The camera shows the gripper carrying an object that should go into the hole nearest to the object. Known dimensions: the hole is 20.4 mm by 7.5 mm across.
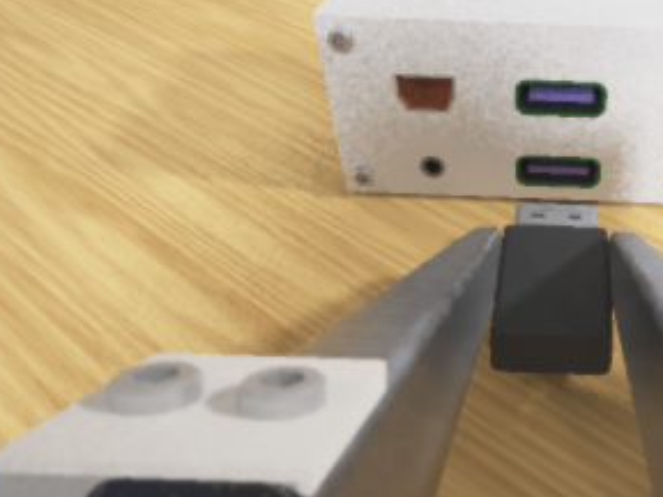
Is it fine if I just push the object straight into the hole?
Yes. It's lined up and straight, so slide it straight in.

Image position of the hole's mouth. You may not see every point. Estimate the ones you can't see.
(558, 171)

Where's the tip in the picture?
(556, 214)

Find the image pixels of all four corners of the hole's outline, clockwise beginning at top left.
(519, 158), (597, 161), (595, 185), (519, 182)

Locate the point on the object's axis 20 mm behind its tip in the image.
(554, 268)

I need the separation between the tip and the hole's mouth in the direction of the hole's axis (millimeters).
19

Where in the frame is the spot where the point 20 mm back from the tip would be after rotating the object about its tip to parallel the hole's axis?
(554, 269)

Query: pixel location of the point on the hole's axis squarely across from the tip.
(556, 215)
